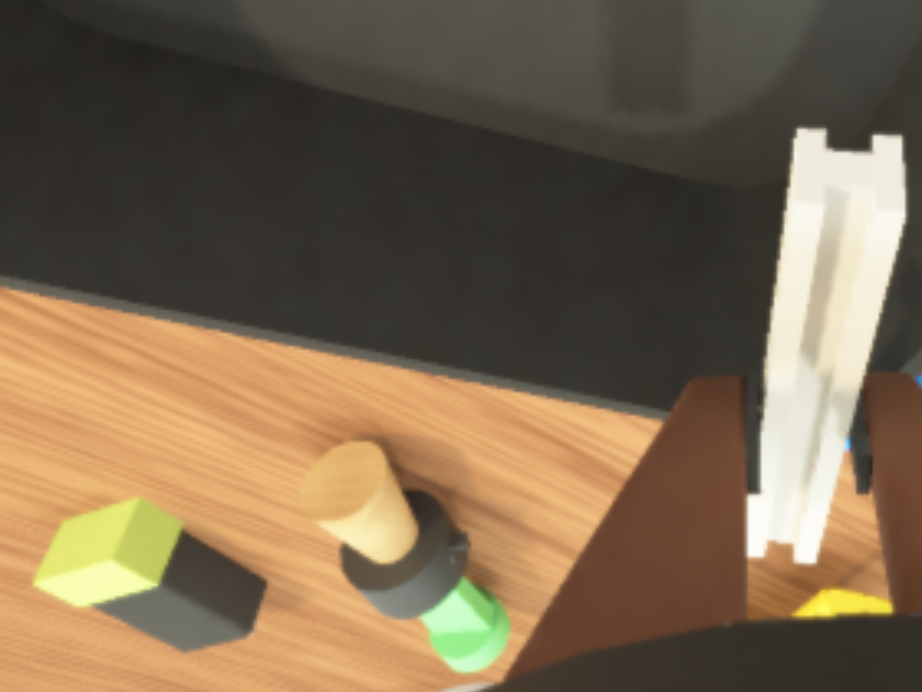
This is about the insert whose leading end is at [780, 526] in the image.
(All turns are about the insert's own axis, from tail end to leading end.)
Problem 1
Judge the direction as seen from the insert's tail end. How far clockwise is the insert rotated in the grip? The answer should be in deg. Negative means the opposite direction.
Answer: 5
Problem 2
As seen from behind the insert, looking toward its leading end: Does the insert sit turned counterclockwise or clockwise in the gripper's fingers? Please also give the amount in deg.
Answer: clockwise, 5°
